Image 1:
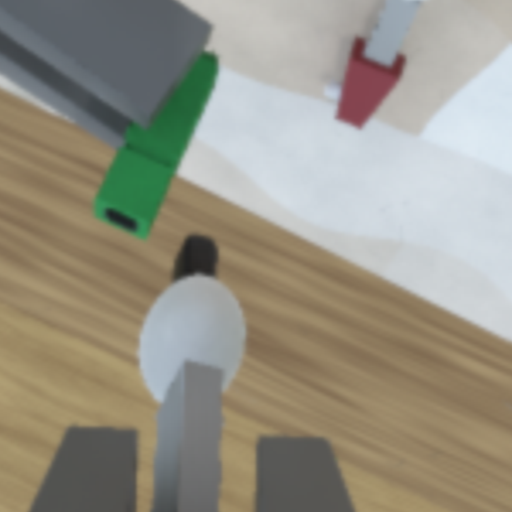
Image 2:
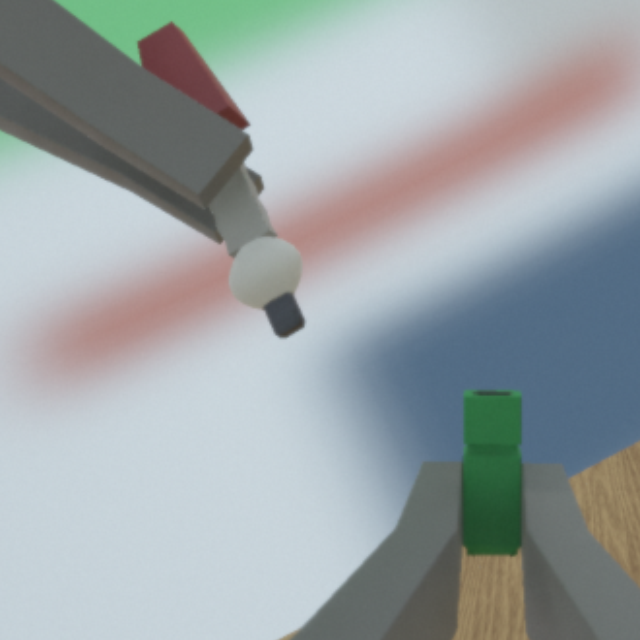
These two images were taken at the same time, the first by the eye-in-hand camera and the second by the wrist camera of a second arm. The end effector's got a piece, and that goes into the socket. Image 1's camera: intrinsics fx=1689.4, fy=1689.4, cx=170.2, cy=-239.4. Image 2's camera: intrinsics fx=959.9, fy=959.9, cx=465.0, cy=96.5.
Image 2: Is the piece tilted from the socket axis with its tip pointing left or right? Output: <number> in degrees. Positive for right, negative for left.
26.9

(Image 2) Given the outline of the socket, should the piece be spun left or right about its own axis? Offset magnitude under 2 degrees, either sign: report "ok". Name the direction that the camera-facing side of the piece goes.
right

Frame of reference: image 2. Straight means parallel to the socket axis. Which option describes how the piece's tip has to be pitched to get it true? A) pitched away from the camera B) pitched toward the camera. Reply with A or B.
A

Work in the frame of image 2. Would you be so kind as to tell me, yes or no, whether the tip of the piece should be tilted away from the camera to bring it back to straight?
Yes

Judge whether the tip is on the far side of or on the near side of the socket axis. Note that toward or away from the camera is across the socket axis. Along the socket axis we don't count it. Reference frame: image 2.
far side
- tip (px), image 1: [195, 249]
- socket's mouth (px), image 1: [120, 219]
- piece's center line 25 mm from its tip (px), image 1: [187, 458]
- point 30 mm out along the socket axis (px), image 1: [13, 453]
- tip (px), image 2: [292, 331]
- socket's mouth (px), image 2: [492, 393]
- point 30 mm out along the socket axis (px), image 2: [493, 205]
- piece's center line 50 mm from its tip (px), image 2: [192, 107]
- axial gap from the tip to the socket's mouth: 8.4 mm
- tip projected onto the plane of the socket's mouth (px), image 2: [290, 381]
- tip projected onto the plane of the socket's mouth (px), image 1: [227, 177]

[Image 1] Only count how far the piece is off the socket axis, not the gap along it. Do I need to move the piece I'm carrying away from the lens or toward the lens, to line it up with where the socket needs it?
I need to move it away from the lens.

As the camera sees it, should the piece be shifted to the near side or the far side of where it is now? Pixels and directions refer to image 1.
the far side

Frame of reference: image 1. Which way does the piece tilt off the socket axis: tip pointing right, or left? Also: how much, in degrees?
left, 15.0 degrees
